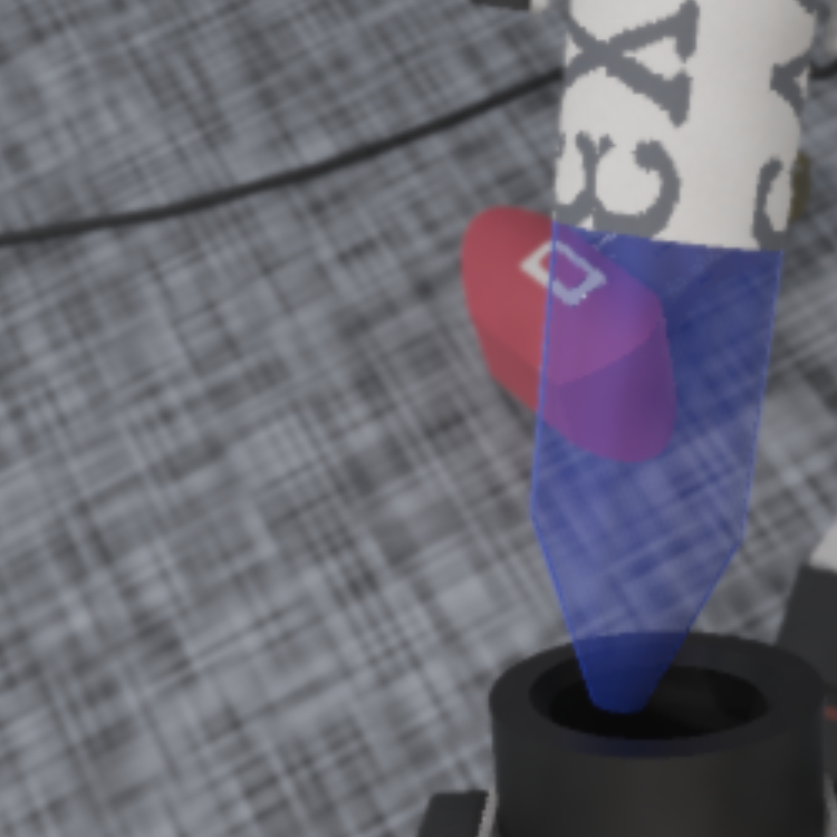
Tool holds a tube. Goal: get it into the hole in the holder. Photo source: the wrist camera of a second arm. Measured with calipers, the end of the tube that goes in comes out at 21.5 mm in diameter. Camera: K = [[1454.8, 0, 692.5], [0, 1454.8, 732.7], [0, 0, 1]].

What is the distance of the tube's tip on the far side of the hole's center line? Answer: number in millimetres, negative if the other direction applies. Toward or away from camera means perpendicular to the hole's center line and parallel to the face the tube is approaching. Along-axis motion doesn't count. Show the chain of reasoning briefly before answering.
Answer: Tip at [618, 702], hole at [657, 687]
Gap along the axis ≈ 0.8 mm
Pushed straight in, it lands at [618, 709]
Its miss has a component of 20.7 px toward the camera
Scale that way ≈ 3.57 px/mm
Offset = 20.7 / 3.57 = 5.8 mm
Final answer: -5.8
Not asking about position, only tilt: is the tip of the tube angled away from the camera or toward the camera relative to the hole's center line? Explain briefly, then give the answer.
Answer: If it were straight, the tube would be seen about 67° from end-on
It's seen about 69° from end-on
Its tail end leans 69 - 67 = 2° away from the camera, so its tip points toward the camera
Final answer: Toward
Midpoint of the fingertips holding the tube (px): [690, 33]
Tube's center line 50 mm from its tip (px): [672, 198]
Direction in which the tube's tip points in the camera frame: [-0.12, 0.92, 0.37]
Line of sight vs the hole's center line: 68°
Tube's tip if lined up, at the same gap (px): [657, 680]
